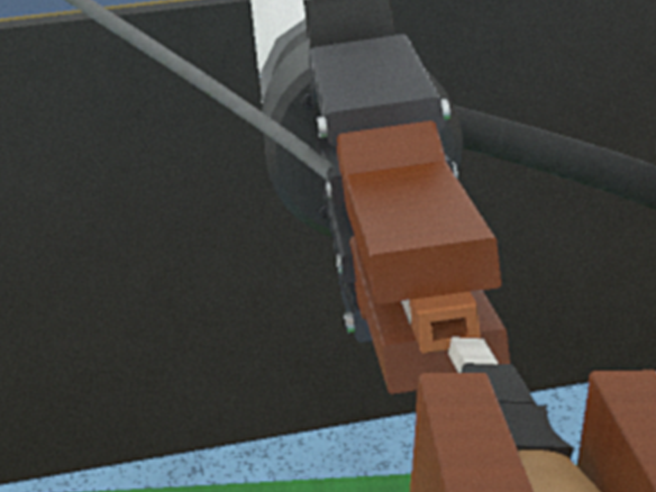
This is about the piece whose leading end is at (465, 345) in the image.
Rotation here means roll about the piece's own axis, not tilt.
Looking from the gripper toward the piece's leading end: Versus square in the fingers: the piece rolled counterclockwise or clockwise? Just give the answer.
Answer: Clockwise
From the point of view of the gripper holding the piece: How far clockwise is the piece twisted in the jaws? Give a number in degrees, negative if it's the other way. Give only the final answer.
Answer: 6.5
